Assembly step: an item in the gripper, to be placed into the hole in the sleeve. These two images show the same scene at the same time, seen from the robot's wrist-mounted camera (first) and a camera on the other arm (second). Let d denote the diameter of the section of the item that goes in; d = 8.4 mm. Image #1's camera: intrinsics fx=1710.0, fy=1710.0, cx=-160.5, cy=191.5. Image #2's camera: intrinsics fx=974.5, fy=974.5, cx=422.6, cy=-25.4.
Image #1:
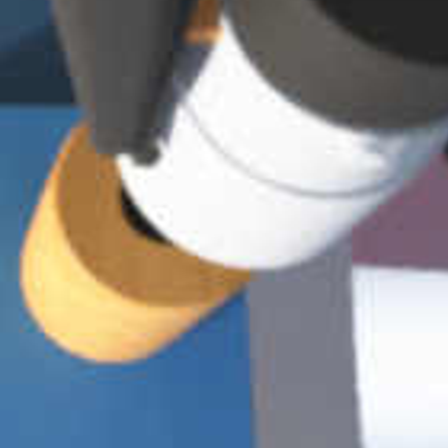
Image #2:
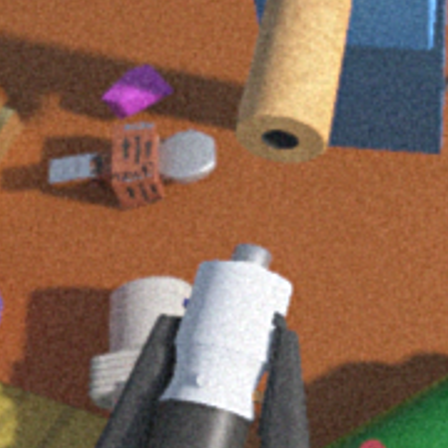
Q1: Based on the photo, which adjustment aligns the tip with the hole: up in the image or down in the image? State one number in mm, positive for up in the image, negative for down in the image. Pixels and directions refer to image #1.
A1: 3.5

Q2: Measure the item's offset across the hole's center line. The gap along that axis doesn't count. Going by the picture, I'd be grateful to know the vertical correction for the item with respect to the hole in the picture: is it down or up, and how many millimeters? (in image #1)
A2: Up, 3.5 mm

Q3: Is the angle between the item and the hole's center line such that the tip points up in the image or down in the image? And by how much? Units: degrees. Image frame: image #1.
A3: Down, 6.3°

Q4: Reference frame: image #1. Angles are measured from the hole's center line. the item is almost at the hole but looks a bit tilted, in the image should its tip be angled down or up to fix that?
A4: its tip should be angled up.

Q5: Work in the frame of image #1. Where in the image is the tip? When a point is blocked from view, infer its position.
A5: [224, 165]

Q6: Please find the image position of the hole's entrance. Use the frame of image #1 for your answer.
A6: [166, 197]

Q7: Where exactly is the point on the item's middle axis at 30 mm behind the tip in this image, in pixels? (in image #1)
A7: [354, 11]

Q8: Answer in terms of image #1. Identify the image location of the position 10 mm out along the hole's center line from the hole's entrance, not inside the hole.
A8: [182, 175]

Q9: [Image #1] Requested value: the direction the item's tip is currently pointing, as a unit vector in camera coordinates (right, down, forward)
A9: [-0.06, 0.31, 0.95]

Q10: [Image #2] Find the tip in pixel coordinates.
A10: [253, 250]

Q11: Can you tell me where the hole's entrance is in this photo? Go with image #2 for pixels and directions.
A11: [280, 139]

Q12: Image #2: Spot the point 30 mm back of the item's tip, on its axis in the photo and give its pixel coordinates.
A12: [211, 395]

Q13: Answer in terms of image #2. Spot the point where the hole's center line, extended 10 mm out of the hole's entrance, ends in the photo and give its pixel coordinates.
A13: [272, 176]

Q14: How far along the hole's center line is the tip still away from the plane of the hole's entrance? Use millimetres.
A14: 30.2 mm

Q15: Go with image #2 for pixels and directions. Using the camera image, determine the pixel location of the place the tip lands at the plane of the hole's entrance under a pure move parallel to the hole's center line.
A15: [278, 131]

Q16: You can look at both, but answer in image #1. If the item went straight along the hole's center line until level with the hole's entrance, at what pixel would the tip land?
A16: [168, 233]
